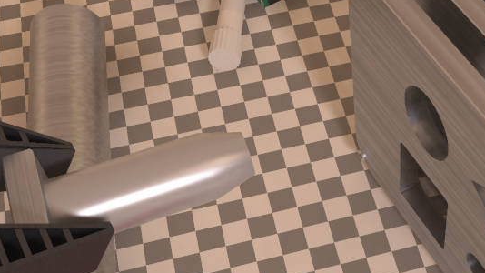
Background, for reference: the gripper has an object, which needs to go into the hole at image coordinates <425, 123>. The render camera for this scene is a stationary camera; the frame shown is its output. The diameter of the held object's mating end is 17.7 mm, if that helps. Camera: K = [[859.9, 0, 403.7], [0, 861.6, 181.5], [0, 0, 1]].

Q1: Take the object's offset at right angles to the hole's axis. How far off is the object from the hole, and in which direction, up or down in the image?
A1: 12.2 mm up

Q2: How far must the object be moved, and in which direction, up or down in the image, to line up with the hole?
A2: 12.2 mm down

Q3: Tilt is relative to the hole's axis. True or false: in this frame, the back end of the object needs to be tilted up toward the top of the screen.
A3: False

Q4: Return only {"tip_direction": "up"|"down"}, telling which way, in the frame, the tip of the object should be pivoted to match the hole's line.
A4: {"tip_direction": "up"}

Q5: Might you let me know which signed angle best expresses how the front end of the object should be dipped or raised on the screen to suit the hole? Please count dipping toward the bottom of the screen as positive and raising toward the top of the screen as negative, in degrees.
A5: -6°

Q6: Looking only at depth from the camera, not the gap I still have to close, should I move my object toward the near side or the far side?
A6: Toward the near side.

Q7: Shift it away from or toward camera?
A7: Toward

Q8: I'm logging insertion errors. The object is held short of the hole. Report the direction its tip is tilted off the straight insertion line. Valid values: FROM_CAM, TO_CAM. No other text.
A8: TO_CAM
